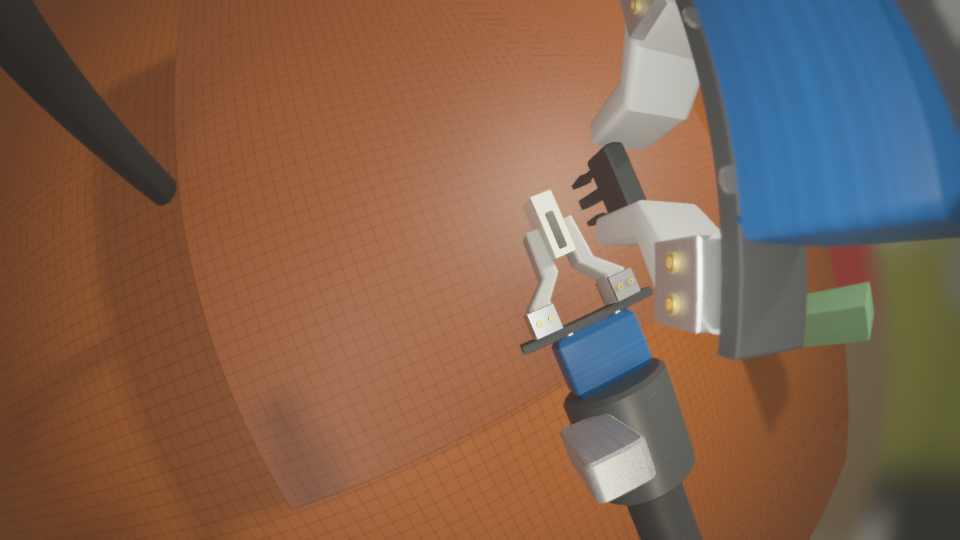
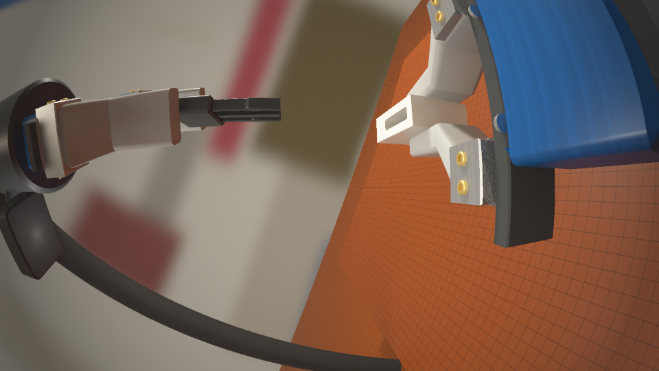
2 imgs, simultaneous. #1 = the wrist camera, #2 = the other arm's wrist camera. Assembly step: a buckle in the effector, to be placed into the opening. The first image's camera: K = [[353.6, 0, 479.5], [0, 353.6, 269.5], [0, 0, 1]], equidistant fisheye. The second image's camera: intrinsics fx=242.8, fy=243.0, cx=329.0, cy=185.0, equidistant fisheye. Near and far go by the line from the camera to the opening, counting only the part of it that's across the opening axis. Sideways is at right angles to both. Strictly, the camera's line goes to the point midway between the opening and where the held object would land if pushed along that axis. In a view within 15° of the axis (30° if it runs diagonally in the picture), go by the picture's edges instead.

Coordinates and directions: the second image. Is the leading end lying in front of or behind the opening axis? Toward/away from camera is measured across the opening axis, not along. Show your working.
The second image: leading end at (280, 110), opening at (395, 119)
The first image: leading end at (584, 204), opening at (556, 229)
Let g be the gap along the axis, d the offset away from the second image's camera, and s the offset downward in the second image
s ≈ -1.2 mm
In the second image it looks 50.1 mm out along the axis: 0.9 g + 0.43 d = 50.1
In the first image it looks -4.4 mm across the axis (down is positive): -0.92 d - 0.38 s = -4.4
Solving: g = 53.1 mm, d = 5.3 mm
So: behind

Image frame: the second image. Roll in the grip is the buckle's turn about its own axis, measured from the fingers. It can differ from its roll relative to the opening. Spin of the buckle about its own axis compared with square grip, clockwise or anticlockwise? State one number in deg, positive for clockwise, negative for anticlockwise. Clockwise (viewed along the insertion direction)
-21
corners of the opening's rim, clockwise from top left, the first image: (544, 213), (552, 209), (567, 245), (559, 249)
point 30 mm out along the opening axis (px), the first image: (569, 222)
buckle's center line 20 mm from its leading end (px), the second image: (236, 111)
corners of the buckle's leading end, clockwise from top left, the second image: (280, 97), (281, 112), (280, 121), (279, 109)
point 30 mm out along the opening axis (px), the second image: (332, 114)
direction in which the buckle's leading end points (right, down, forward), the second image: [0.98, 0.00, 0.18]
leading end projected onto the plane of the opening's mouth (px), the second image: (390, 116)
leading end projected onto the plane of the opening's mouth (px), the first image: (557, 220)
